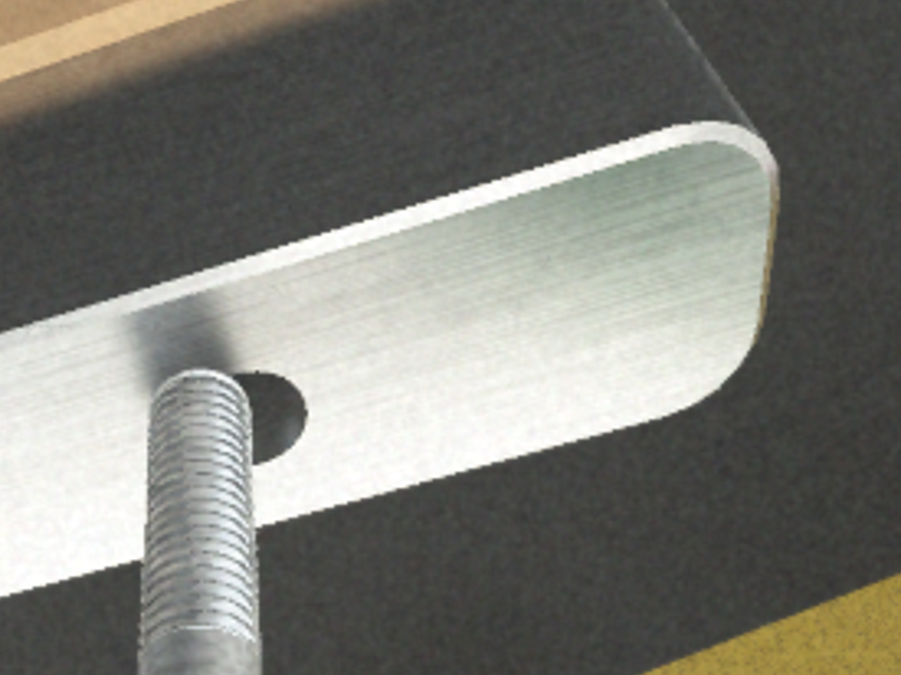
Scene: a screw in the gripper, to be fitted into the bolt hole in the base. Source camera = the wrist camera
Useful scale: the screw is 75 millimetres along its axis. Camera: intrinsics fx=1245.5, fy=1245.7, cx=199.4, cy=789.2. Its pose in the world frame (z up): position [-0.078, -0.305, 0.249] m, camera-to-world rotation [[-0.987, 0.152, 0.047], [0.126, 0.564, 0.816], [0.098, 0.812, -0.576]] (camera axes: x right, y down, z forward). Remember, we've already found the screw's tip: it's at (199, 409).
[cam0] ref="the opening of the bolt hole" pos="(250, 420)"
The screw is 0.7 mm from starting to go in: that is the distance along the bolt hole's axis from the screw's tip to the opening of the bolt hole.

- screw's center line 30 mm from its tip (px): (199, 600)
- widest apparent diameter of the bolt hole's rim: 116 px
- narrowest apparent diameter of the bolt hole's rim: 93 px
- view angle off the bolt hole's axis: 39°
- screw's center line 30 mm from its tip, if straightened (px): (229, 599)
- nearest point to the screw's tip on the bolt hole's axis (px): (250, 424)
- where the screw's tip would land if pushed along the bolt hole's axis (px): (199, 406)
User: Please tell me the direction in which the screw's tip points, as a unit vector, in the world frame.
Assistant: [-0.10, 0.01, -1.00]
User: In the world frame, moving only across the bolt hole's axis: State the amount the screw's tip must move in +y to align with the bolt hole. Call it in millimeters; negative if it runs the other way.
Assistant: 3.2
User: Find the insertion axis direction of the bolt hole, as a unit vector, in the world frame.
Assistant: [0.00, 0.00, -1.00]
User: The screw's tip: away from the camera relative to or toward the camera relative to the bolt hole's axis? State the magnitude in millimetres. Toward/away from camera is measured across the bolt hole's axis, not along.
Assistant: toward, 3.4 mm
